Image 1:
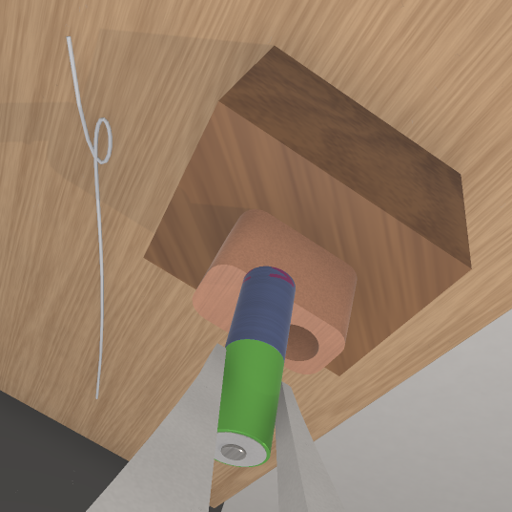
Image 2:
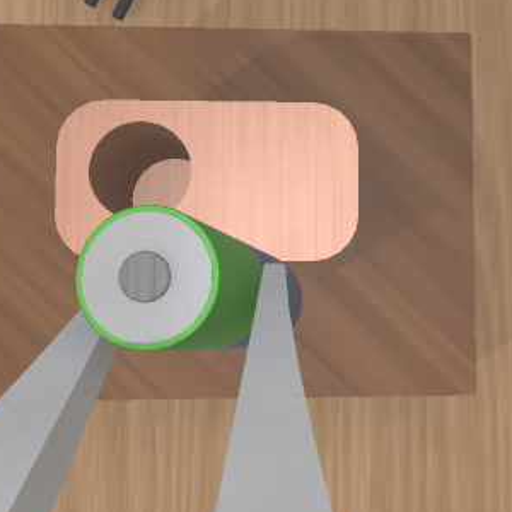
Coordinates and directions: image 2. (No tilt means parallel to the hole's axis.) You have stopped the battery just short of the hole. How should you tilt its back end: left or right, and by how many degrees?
Right, 7°
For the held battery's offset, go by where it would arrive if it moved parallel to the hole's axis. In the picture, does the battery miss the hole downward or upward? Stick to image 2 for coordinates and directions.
It misses downward in the picture.
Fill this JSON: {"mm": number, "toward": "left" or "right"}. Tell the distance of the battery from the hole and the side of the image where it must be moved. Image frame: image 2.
{"mm": 28.1, "toward": "left"}
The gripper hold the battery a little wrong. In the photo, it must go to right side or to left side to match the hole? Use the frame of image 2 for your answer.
Left side
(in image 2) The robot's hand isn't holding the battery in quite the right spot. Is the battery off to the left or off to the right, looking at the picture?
It's off to the right.
